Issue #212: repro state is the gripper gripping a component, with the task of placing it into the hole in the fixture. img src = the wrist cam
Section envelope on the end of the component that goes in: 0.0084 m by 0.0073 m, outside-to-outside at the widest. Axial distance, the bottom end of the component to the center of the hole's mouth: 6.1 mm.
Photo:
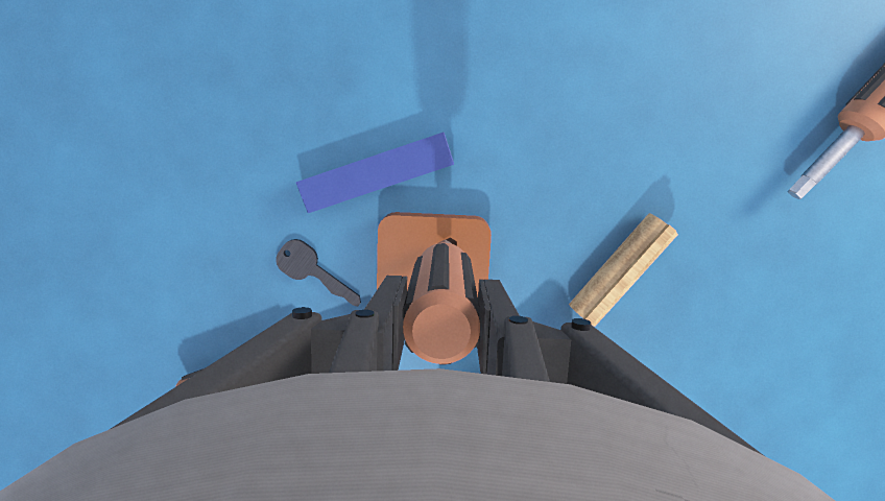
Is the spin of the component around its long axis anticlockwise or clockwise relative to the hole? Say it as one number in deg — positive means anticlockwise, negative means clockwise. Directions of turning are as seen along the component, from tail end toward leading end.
0
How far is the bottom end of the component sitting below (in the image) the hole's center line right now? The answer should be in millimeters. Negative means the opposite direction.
-0.5
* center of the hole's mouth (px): (449, 245)
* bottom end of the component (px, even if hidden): (444, 246)
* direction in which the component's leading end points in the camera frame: [0.01, -0.22, 0.98]
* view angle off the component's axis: 12 deg
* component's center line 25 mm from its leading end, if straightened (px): (444, 258)
